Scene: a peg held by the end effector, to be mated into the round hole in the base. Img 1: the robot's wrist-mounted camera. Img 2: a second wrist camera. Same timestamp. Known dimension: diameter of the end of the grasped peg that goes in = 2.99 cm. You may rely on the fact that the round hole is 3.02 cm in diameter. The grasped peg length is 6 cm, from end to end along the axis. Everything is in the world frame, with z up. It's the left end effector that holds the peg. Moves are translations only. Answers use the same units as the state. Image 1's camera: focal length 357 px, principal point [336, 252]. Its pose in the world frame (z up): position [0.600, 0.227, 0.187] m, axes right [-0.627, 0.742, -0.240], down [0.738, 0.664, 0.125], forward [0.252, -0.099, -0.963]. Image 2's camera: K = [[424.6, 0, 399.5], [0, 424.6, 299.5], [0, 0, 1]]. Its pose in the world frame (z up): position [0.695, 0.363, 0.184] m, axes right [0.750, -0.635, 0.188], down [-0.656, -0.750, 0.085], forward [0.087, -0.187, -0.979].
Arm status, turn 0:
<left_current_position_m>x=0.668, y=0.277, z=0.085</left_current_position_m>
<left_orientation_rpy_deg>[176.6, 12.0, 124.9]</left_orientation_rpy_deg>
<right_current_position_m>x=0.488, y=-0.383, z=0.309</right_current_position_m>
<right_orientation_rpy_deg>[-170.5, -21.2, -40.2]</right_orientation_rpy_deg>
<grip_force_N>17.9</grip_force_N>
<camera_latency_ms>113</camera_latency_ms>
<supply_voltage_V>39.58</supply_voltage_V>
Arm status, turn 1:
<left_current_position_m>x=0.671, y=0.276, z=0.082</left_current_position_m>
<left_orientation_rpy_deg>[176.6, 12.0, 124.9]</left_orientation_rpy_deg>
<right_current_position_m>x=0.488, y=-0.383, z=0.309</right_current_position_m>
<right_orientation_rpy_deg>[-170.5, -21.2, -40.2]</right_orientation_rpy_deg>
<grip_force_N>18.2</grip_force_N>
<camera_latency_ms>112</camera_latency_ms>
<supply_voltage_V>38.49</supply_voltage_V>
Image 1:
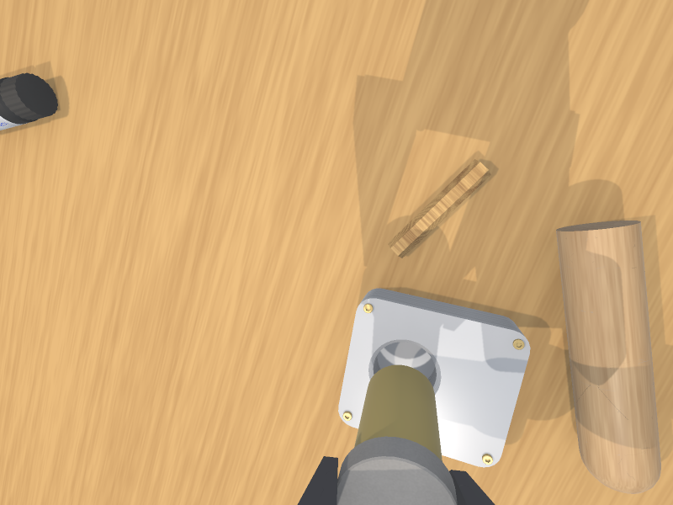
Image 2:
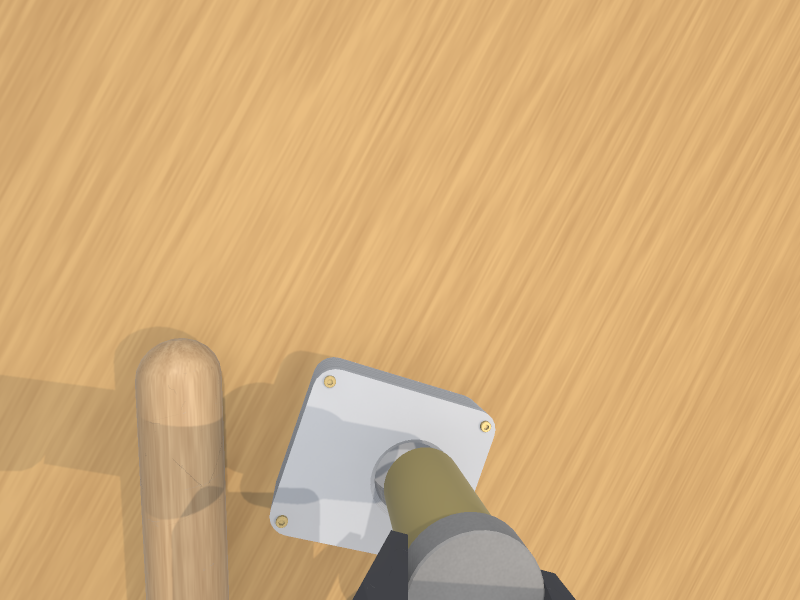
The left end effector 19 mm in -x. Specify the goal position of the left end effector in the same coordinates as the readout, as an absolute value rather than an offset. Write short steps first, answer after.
Now at x=0.671, y=0.276, z=0.082
Move by x=-0.019, y=0.000, z=0.000
x: 0.671 - 0.019 = 0.652
y: 0.276 + 0.000 = 0.276
z: 0.082 + 0.000 = 0.082
So: x=0.652, y=0.276, z=0.082

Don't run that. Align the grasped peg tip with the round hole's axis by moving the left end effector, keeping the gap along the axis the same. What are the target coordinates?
x=0.667, y=0.274, z=0.082
